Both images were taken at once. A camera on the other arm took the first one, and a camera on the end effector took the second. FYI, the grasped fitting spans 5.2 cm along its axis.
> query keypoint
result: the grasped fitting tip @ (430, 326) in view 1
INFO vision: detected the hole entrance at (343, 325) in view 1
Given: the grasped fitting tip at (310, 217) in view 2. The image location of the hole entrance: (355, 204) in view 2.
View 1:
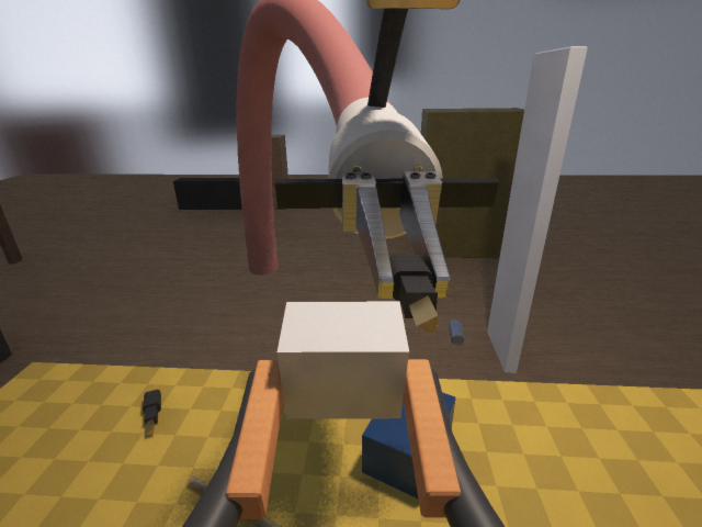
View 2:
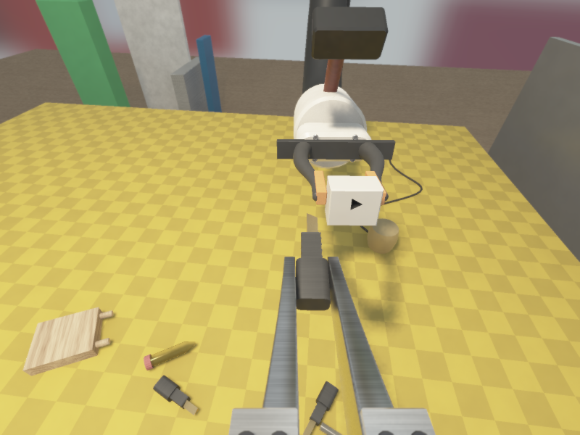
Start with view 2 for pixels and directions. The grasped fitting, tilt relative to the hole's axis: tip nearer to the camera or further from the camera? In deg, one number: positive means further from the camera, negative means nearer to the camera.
-14

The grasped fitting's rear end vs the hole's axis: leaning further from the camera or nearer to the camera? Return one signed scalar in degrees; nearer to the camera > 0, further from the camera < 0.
-14

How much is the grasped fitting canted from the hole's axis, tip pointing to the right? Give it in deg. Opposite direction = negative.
4

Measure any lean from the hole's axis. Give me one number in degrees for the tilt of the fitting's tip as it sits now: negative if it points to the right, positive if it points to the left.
-4°

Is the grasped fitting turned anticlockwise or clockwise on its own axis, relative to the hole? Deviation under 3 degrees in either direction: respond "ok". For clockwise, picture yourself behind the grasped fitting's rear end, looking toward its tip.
ok

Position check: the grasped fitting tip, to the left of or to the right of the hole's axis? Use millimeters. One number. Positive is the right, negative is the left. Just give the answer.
-26.2

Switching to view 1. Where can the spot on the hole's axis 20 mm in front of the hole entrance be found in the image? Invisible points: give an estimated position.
(343, 282)

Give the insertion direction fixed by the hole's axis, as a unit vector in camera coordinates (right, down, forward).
[0.01, 0.55, -0.84]

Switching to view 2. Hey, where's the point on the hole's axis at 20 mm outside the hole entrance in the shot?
(361, 224)

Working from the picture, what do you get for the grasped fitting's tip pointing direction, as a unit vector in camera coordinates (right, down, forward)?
[0.03, -0.75, 0.66]

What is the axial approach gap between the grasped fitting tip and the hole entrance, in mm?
5.6 mm

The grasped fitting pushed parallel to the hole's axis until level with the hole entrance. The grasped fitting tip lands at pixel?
(309, 211)

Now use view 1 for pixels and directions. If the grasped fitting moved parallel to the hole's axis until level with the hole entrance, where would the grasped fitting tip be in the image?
(433, 339)

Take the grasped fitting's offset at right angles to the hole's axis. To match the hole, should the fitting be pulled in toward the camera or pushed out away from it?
Pulled in

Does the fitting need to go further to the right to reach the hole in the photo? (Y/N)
N
